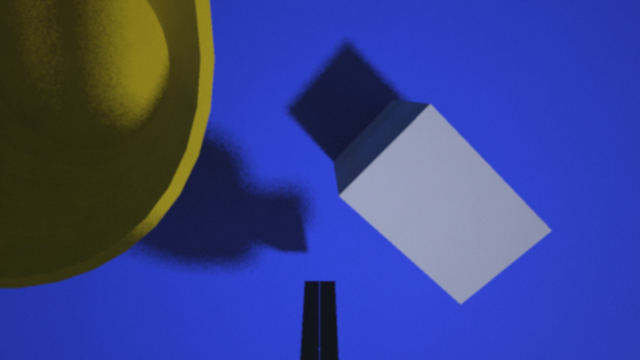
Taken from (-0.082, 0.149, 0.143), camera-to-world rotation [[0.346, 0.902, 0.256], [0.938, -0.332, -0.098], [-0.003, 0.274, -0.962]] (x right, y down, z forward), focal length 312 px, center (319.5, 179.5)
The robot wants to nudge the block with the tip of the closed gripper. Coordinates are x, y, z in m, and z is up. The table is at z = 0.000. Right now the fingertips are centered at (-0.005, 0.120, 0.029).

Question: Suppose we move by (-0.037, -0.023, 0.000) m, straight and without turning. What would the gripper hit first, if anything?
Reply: Nothing
